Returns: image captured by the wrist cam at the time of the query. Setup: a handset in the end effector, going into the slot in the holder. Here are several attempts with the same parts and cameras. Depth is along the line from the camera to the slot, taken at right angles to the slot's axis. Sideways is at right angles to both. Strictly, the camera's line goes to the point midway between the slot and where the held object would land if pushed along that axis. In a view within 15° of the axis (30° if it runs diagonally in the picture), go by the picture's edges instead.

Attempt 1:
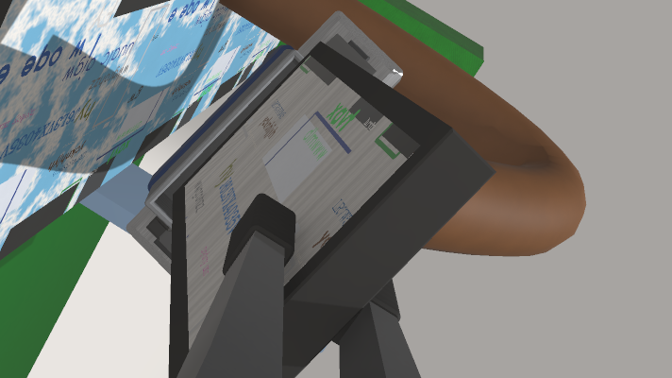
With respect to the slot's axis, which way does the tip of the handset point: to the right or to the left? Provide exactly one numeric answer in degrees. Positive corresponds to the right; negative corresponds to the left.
-2
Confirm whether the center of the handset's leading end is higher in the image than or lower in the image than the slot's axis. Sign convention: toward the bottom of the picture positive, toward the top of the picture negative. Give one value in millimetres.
-6
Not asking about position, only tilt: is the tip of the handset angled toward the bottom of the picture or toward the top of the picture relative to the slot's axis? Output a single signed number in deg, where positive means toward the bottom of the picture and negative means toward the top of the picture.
-6
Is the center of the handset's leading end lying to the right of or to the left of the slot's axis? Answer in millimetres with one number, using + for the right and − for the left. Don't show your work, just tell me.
6
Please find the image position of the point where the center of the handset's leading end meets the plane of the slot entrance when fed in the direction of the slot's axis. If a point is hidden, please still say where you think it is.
(256, 124)

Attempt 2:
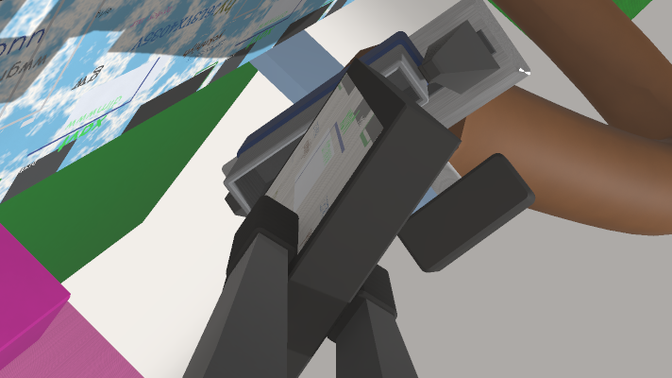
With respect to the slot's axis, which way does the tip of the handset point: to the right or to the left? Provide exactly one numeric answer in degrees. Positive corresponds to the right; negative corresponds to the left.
-4
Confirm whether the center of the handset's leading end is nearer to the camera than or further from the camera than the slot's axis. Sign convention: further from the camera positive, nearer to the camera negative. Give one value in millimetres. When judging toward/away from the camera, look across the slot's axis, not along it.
3
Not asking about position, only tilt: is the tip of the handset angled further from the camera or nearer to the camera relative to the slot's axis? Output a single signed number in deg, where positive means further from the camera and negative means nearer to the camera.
9
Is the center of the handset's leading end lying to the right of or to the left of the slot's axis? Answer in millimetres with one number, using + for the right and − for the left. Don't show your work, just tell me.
-2
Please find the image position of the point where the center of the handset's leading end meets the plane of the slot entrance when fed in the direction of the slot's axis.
(313, 147)

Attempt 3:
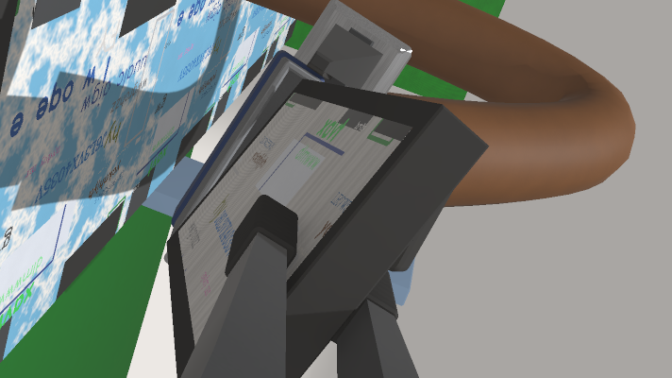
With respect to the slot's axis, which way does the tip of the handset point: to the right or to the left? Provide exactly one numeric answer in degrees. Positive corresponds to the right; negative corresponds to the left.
-6
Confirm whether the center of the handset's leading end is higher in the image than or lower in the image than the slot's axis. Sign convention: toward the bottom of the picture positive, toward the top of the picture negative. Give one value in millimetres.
0
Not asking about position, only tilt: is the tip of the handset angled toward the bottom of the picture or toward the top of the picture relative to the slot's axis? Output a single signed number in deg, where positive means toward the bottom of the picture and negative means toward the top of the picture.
2
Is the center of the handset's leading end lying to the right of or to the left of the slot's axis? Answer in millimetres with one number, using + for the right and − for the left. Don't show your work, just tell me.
0
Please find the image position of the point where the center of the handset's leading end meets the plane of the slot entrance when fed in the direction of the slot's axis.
(248, 167)

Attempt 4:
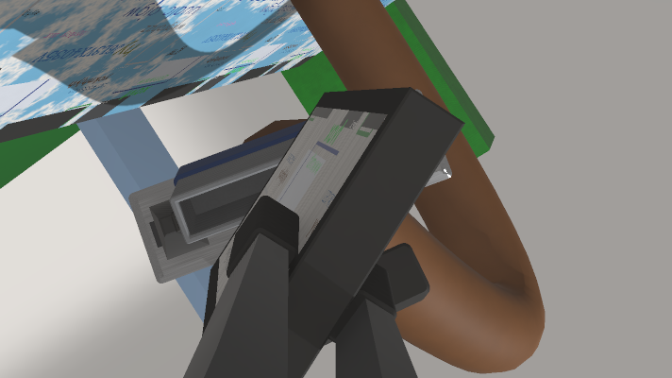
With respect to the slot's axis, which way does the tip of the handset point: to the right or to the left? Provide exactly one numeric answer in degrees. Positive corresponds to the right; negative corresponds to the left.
-1
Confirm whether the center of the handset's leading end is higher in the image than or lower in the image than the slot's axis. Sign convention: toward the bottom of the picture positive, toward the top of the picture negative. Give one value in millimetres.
0
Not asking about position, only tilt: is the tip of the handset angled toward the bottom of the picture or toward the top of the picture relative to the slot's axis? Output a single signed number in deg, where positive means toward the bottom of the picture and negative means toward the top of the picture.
6
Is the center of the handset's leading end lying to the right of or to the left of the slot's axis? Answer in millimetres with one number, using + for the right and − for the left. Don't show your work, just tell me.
0
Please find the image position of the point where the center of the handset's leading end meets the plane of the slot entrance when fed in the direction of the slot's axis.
(281, 184)

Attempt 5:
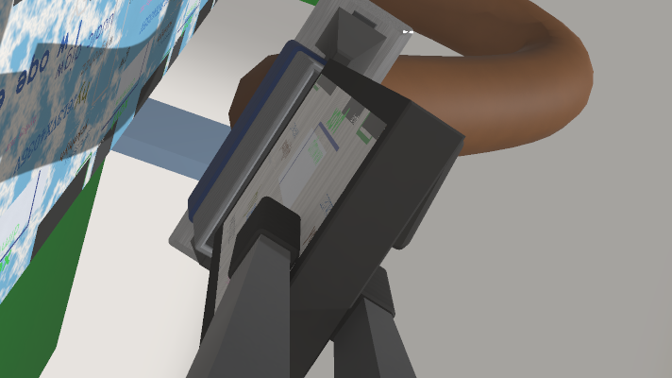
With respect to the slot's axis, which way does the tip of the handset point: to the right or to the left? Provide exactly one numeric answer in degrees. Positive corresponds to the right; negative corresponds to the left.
2
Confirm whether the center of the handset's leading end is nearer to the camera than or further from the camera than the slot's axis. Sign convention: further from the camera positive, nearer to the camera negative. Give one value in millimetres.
-4
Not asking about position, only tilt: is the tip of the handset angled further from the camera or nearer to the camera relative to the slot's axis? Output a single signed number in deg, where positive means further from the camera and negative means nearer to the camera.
7
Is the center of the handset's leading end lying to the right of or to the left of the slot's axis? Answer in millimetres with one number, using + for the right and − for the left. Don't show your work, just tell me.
5
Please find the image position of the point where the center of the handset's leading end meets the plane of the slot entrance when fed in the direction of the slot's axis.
(283, 151)

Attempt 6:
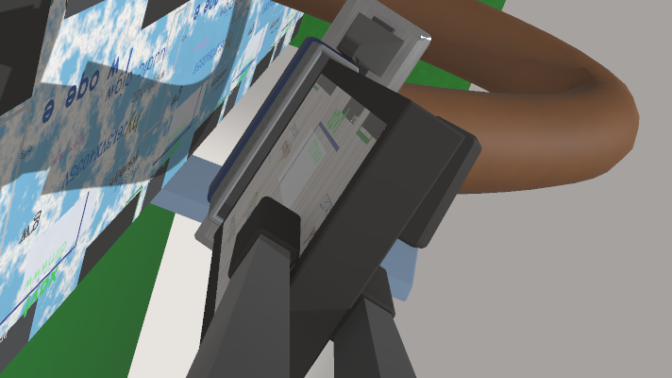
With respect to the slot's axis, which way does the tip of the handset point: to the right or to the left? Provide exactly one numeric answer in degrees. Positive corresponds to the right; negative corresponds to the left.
0
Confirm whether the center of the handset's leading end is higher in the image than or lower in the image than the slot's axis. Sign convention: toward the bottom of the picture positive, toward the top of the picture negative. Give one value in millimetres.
0
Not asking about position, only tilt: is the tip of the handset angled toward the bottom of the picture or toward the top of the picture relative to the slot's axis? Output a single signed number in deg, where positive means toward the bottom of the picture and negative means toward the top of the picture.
0
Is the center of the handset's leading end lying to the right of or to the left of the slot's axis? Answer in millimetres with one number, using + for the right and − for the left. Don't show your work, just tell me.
0
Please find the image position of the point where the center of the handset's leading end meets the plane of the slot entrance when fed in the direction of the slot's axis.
(282, 144)

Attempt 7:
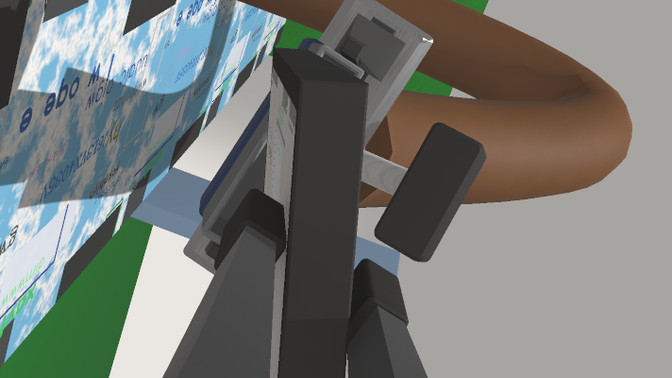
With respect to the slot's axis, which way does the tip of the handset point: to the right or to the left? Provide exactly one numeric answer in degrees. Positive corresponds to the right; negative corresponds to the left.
2
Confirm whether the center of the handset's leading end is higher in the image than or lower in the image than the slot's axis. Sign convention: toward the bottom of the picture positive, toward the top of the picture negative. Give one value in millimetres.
0
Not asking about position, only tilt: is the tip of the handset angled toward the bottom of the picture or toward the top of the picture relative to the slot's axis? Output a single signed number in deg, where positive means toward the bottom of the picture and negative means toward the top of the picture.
-1
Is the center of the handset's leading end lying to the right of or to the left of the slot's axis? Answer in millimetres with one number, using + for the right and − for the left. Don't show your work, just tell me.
0
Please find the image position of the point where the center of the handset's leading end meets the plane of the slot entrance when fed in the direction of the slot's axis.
(282, 152)

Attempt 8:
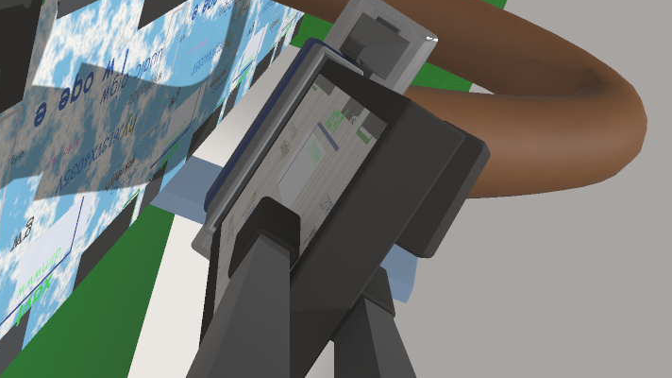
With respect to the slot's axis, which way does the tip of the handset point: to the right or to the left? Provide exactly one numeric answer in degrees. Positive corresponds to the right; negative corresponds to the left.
0
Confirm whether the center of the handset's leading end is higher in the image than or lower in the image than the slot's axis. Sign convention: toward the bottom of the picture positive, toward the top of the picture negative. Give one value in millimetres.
0
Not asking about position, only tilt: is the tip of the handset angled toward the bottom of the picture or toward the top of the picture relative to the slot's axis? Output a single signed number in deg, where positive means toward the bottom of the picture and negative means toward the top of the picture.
0
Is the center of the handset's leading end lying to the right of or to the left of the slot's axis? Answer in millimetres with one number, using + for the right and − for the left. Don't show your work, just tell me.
0
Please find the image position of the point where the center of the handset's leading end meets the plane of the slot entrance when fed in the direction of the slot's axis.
(283, 151)
